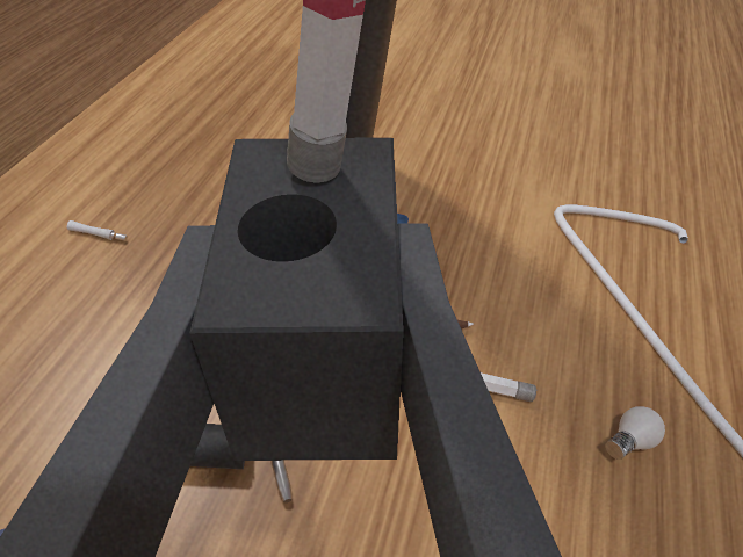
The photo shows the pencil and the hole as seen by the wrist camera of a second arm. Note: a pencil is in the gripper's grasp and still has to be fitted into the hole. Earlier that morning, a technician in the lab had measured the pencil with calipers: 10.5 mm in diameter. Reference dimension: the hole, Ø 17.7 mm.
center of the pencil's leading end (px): [313, 166]
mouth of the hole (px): [287, 226]
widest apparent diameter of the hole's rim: 99 px
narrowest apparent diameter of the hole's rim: 66 px
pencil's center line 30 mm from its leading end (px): [330, 28]
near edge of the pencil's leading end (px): [315, 182]
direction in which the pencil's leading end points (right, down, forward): [-0.16, 0.59, 0.79]
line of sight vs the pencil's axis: 46°
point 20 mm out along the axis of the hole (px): [274, 131]
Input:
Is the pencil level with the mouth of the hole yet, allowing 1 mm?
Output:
yes
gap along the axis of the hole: 1.0 mm
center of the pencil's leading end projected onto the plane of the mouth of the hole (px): [313, 170]
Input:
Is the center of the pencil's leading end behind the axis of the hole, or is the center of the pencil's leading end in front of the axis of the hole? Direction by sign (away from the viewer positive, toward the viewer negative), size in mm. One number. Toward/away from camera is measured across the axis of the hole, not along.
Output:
15.2
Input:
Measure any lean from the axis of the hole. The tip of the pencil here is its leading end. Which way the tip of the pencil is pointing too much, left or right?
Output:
It points too much to the left.
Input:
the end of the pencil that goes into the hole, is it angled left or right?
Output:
left
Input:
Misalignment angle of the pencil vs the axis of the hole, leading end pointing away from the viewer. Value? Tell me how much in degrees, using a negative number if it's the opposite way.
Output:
7
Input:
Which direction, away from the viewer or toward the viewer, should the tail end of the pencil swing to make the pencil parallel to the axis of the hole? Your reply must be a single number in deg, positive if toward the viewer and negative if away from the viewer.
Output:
-7
